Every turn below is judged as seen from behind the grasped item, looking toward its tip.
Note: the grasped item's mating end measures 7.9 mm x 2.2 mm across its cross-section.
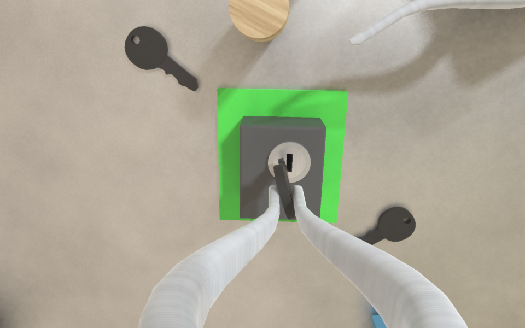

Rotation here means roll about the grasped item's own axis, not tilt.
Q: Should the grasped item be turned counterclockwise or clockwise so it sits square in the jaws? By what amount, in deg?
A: clockwise, 18°

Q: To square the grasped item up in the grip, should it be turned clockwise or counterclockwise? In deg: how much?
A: clockwise, 18°
